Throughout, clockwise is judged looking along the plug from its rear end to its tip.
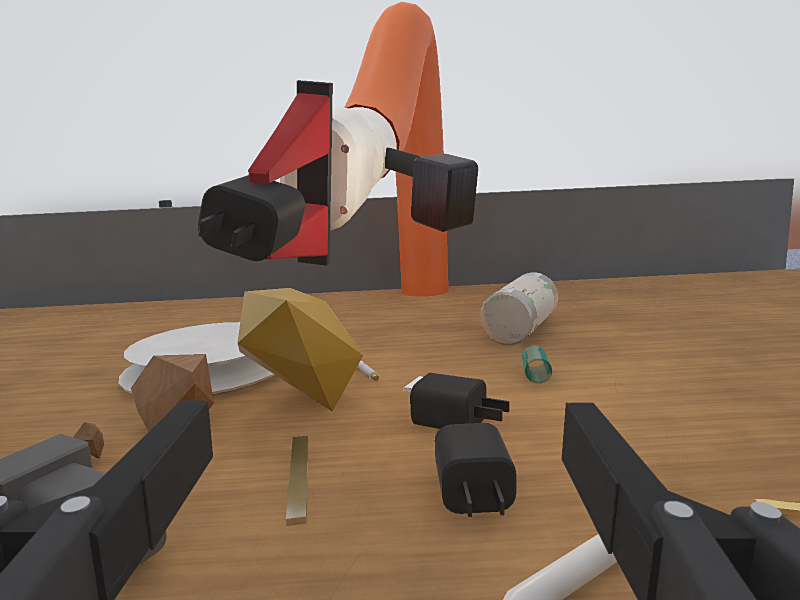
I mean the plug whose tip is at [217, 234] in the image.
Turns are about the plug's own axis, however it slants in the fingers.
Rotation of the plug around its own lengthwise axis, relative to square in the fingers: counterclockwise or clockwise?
counterclockwise
